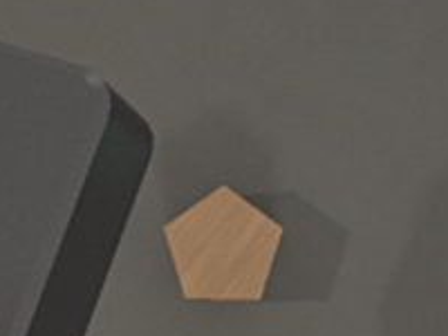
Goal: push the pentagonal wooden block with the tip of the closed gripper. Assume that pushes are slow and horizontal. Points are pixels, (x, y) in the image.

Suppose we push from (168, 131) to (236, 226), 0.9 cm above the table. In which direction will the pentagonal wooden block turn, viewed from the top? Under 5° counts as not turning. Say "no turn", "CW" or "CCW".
CW
